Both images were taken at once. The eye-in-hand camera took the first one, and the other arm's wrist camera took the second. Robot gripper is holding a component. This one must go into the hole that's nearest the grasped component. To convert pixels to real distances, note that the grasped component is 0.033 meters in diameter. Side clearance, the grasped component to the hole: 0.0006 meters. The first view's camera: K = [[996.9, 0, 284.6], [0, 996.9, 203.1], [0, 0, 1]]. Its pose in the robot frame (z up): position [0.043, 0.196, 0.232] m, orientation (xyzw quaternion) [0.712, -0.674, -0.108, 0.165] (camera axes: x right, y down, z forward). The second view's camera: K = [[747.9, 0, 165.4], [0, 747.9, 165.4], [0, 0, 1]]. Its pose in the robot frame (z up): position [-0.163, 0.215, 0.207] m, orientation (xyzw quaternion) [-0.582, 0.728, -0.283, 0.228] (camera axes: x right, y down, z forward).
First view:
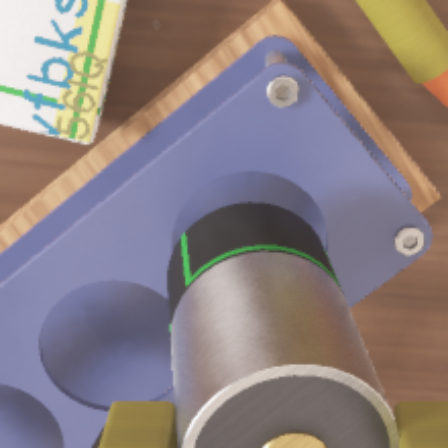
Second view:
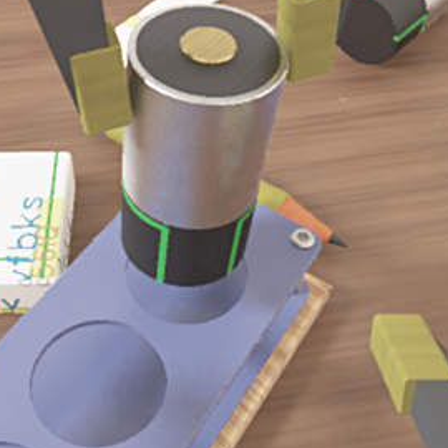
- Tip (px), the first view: (248, 276)
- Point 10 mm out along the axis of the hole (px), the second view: (187, 249)
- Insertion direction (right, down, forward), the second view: [0.00, 0.68, 0.74]
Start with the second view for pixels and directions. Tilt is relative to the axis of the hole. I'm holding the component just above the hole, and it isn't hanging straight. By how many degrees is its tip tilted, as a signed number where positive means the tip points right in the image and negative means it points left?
-4°
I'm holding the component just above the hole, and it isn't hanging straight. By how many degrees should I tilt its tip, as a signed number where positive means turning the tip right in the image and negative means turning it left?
4°
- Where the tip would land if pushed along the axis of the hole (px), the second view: (182, 270)
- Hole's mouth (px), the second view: (186, 270)
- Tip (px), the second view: (183, 235)
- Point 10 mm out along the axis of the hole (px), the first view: (252, 264)
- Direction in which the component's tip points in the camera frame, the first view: [-0.14, -0.38, 0.91]
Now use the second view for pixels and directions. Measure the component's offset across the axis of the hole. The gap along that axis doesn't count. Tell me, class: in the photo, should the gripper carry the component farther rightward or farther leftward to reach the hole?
It should carry it farther rightward.
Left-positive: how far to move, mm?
-1 mm
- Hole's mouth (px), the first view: (250, 244)
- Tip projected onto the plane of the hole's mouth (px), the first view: (245, 243)
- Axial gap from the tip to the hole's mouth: 16 mm
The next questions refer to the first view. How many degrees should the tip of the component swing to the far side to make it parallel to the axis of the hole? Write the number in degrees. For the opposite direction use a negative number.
1
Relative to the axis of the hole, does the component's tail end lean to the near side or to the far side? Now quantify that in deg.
Far side, 1 deg
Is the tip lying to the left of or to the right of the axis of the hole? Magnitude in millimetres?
Left, 1 mm
